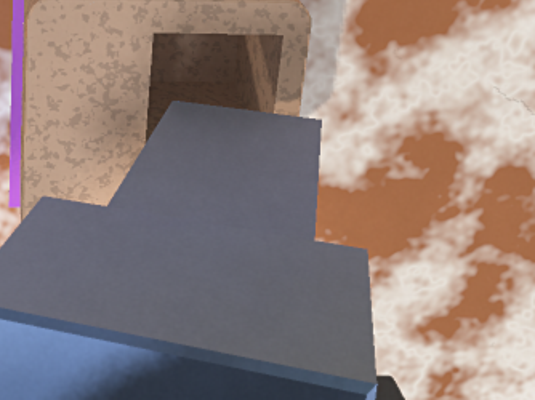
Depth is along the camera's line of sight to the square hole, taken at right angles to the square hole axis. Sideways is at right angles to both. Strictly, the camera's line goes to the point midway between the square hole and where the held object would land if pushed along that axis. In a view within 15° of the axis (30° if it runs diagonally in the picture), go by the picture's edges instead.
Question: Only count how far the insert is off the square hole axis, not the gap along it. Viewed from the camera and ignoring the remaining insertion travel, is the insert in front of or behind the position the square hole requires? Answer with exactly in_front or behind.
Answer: behind
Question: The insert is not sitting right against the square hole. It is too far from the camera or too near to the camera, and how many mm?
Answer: Too far from the camera, by 4.9 mm.
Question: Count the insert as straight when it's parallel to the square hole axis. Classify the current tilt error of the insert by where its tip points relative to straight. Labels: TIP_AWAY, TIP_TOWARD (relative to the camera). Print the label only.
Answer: TIP_AWAY
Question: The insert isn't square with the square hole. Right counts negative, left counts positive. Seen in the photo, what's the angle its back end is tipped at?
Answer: 13°
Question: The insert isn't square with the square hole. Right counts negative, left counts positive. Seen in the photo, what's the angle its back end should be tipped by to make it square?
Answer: -13°
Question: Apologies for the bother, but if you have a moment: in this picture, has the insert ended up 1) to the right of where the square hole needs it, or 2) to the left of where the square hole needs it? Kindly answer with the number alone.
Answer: 2
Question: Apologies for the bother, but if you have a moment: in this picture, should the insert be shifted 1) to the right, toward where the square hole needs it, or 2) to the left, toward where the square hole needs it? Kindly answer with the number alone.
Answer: 1
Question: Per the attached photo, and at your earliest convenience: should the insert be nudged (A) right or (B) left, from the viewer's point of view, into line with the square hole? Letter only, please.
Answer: A
